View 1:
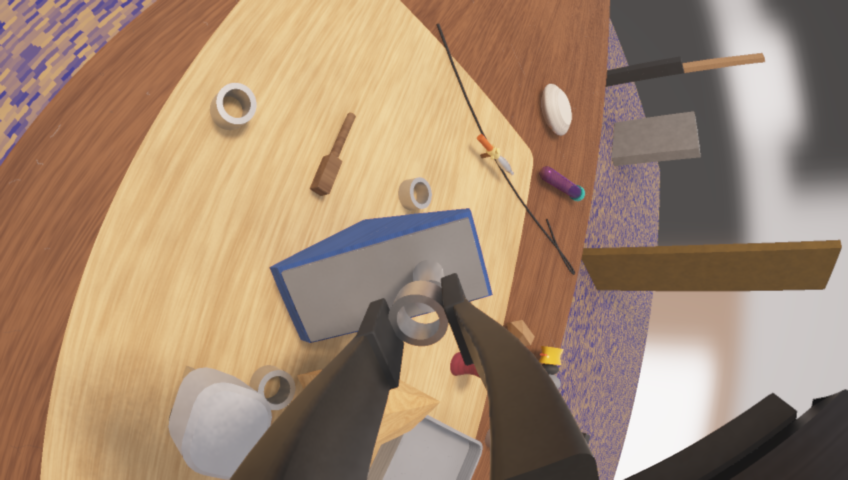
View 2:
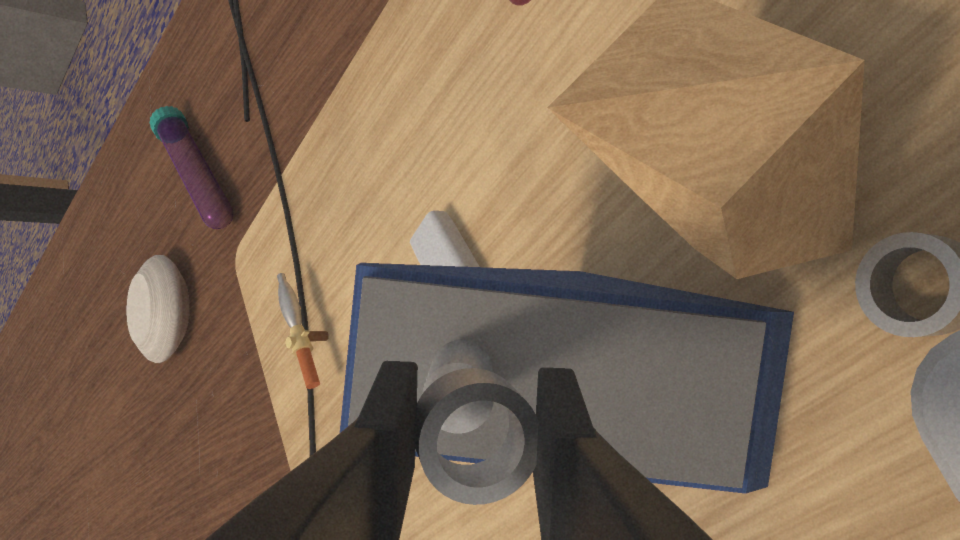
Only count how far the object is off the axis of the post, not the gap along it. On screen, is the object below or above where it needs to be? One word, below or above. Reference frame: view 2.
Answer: below
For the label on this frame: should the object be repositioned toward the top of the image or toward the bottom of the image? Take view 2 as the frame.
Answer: Top
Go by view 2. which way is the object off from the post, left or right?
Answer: right
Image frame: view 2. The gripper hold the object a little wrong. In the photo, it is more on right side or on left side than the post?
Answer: Right side
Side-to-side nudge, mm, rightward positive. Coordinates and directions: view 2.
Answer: -2.4 mm
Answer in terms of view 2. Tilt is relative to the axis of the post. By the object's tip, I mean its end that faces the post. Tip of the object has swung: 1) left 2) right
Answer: 1
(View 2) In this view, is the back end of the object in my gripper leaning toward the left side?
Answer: No
